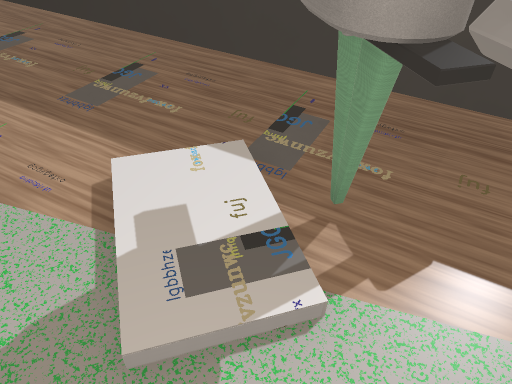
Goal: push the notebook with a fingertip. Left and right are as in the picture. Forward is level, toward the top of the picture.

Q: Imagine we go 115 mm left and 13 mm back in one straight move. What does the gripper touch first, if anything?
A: The notebook
